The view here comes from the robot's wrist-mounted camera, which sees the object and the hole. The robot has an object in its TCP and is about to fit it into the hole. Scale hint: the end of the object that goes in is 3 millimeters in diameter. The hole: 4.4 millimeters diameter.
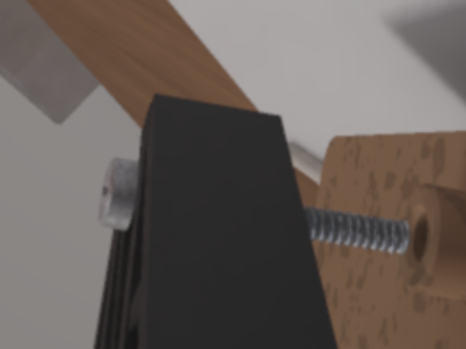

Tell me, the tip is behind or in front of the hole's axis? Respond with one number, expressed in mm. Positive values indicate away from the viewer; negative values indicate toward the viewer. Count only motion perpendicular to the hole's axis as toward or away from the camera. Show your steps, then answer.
Tip at (404, 237), hole at (415, 236)
Gap along the axis ≈ 1.3 mm
Pushed straight in, it lands at (418, 240)
Its miss has a component of 3.4 px toward the viewer
Scale that way ≈ 3.93 px/mm
Offset = 3.4 / 3.93 = 0.9 mm
=> -0.9

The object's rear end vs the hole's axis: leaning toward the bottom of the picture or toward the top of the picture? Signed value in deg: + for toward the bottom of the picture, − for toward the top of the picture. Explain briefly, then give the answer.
Tip at (404, 237)
20 mm back along its center line: (188, 204)
If it were straight, that would be at (188, 197)
The difference has a component of 6.3 px toward the bottom of the picture
At about 12.18 px/mm, that's 6.3 / 12.18 = 0.5 mm
Its rear end leans asin(0.5 / 20) = 1° that way, so its tip points toward the top of the picture
=> 1

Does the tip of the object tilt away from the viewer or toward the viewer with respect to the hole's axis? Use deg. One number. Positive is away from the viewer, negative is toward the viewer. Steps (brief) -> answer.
Tip at (404, 237)
20 mm back along its center line: (188, 204)
If it were straight, that would be at (188, 197)
The difference has a component of 1.0 px toward the viewer
At about 1.8 px/mm, that's 1.0 / 1.8 = 0.6 mm
Its rear end leans asin(0.6 / 20) = 2° that way, so its tip points away from the viewer
=> 2

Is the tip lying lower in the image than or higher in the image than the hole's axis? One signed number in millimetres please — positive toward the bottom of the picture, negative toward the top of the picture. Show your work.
Tip at (404, 237), hole at (415, 236)
Gap along the axis ≈ 1.3 mm
Pushed straight in, it lands at (418, 240)
Its miss has a component of 3.9 px toward the bottom of the picture
Scale that way ≈ 11.62 px/mm
Offset = 3.9 / 11.62 = 0.3 mm
=> 0.3
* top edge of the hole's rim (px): (419, 210)
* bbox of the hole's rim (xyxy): [406, 210, 425, 261]
